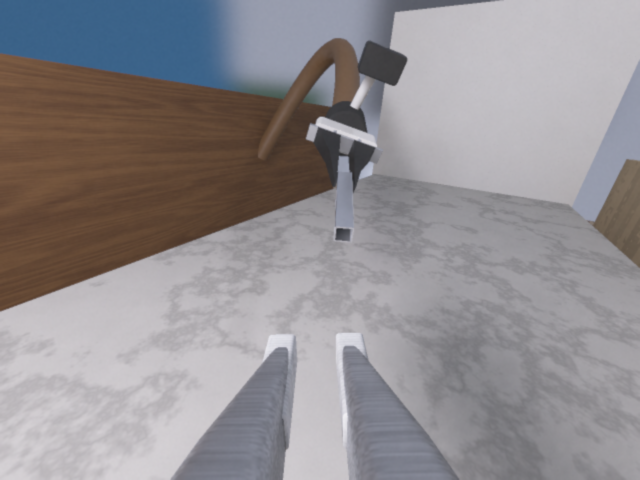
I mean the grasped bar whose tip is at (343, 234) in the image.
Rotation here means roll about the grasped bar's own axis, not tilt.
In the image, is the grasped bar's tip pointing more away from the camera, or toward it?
toward
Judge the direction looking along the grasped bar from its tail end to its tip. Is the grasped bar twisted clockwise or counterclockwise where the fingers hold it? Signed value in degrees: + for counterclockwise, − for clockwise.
-15
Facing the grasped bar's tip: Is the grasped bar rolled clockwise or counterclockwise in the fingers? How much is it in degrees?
15° counterclockwise
